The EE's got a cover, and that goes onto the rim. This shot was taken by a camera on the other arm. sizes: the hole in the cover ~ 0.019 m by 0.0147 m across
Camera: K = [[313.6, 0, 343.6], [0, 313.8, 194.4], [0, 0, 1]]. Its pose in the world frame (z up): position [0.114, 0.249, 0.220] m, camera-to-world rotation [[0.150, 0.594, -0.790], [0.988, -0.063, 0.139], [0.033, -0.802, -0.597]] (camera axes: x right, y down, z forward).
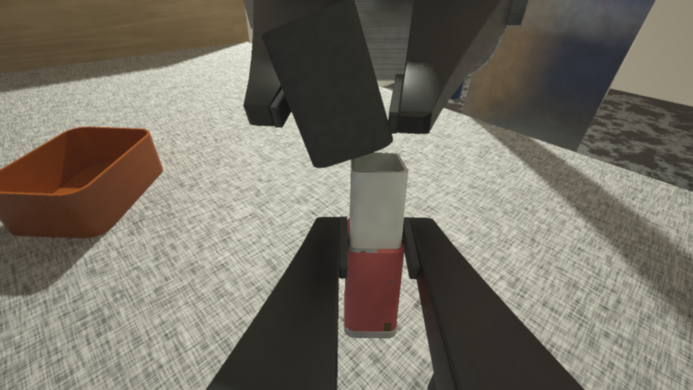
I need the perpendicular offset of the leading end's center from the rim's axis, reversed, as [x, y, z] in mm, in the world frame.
[-4.0, 7.4, -1.1]
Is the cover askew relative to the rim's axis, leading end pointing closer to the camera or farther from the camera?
farther
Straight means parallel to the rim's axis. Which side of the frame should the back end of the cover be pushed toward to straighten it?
Right
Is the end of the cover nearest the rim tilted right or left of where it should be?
right
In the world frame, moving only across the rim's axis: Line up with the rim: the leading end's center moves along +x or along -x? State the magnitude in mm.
4.0 mm -x
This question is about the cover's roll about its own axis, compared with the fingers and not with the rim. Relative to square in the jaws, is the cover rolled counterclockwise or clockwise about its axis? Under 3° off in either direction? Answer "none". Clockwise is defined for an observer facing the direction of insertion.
counterclockwise
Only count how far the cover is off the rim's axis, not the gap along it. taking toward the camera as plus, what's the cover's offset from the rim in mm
+5.7 mm
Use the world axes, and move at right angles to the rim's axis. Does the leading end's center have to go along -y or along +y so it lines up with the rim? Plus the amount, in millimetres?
7.4 mm +y
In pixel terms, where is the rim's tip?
x=377, y=161
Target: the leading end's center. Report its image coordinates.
x=352, y=144
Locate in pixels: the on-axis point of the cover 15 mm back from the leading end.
x=330, y=79
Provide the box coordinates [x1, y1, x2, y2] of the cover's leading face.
[311, 122, 396, 173]
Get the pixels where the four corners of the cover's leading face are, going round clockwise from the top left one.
x=319, y=144, x=384, y=122, x=396, y=145, x=311, y=173
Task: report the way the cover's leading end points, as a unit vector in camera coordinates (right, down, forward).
[0.32, 0.87, 0.38]
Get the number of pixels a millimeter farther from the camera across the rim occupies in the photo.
1.1
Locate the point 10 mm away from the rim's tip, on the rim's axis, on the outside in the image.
x=379, y=121
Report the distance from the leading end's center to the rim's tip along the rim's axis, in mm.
5.5
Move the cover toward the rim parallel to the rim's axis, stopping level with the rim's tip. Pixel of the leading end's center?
x=351, y=167
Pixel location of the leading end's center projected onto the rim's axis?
x=378, y=140
